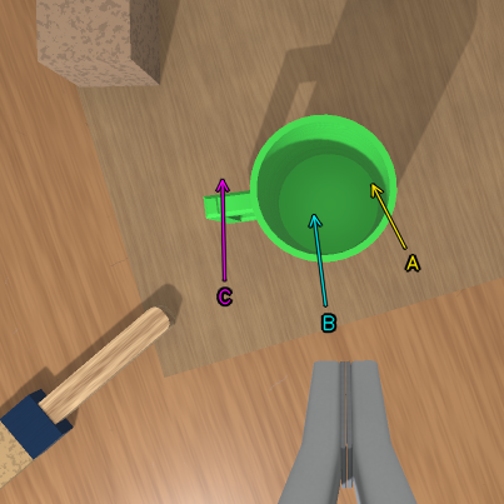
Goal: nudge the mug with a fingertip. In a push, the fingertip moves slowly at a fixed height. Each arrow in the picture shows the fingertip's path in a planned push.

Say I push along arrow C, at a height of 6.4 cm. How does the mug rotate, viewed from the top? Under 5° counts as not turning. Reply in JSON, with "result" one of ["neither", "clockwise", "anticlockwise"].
{"result": "clockwise"}
